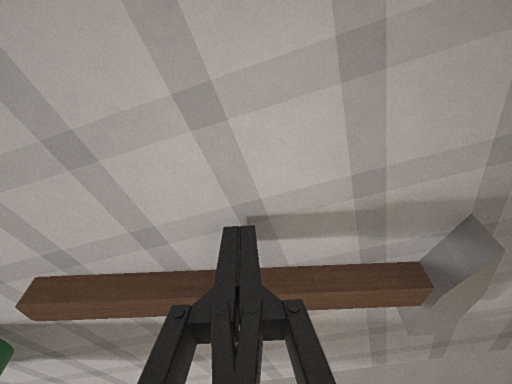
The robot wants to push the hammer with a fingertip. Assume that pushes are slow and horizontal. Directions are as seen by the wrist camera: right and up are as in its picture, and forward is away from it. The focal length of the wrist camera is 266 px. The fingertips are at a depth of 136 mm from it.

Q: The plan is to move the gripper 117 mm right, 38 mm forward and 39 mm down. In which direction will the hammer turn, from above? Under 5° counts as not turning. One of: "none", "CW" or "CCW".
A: CCW

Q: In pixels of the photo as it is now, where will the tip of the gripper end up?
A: (423, 288)
